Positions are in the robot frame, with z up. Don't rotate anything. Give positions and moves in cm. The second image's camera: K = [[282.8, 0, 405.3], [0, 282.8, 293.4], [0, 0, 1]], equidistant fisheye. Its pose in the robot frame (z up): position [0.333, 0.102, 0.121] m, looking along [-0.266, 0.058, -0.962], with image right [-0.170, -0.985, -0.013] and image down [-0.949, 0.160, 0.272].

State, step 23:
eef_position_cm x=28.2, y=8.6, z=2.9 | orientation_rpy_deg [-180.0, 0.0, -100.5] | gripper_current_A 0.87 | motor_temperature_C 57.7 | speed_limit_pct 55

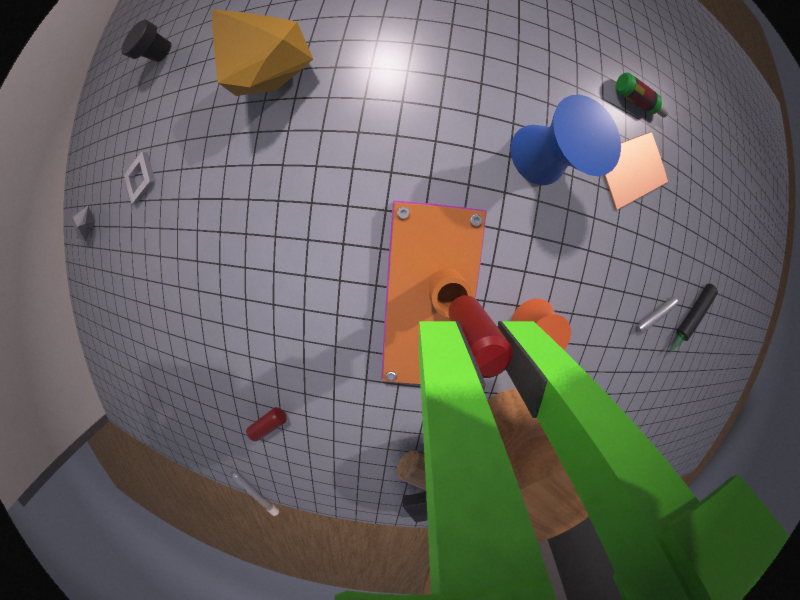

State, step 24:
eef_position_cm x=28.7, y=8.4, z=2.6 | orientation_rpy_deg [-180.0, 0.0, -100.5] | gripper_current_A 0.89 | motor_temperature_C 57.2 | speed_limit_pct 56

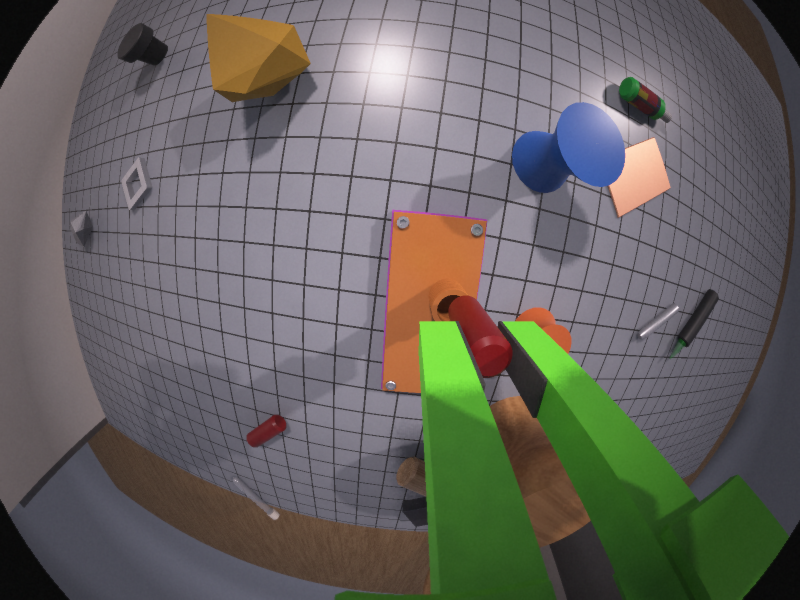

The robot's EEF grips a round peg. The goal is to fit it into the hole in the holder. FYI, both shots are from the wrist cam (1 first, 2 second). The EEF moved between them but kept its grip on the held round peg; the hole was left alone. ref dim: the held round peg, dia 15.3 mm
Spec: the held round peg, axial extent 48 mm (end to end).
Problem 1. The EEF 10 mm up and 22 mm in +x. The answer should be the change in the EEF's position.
x=2.2, y=0.0, z=1.0
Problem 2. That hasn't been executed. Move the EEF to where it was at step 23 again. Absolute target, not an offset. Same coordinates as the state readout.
x=28.2, y=8.6, z=2.9
